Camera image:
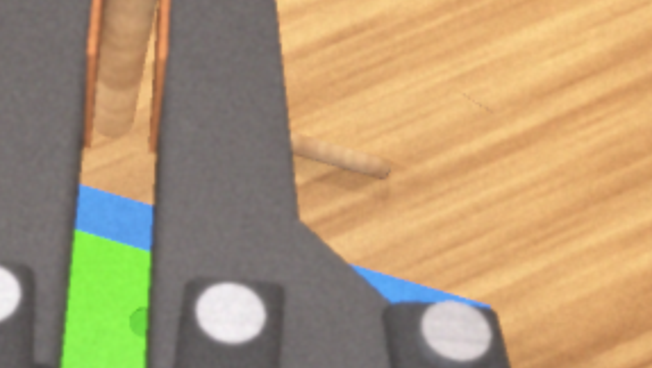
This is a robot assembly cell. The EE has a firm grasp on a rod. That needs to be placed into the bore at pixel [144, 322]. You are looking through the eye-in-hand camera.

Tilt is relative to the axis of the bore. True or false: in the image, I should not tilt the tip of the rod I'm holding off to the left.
True
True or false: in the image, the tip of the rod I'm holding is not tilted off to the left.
False
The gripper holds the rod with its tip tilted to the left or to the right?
The tip is tilted to the left.
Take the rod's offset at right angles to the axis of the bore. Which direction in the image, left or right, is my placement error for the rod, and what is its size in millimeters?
Left, 7 mm
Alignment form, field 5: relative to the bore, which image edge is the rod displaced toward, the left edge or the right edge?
Left edge
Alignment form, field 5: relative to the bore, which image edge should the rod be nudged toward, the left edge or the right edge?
Right edge
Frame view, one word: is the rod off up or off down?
up
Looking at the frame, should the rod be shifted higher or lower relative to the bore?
Lower
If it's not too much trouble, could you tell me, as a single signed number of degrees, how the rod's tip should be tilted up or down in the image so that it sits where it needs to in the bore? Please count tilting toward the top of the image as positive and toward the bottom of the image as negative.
+1.8°
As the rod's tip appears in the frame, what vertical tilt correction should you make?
Tip tilted up
